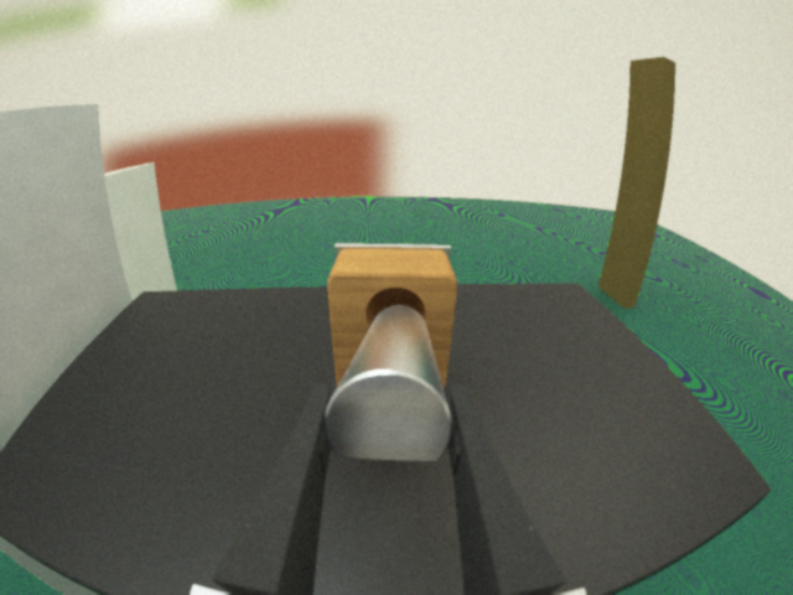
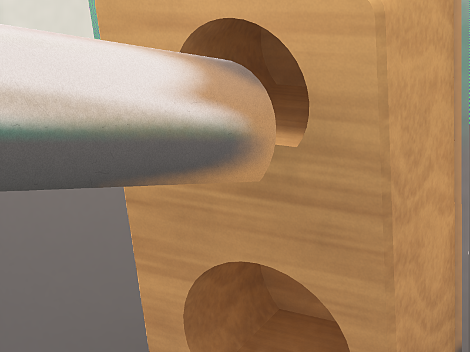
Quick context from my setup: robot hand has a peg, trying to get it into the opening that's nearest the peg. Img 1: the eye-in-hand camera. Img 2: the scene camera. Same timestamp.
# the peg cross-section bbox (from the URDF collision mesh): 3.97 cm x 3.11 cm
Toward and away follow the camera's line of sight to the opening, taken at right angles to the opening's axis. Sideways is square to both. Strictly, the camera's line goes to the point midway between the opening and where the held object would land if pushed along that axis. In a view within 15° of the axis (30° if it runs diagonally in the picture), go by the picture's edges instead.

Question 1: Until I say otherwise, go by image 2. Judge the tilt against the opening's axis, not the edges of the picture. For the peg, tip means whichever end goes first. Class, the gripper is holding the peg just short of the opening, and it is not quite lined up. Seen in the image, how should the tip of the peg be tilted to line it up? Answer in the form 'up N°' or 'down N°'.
up 19°
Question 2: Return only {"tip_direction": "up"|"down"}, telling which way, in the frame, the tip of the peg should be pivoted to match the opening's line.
{"tip_direction": "up"}
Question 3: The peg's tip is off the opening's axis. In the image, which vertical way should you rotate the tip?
Up
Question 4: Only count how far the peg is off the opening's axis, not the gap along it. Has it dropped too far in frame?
Yes
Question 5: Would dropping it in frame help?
No
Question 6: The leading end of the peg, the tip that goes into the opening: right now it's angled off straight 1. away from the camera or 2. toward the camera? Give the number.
1
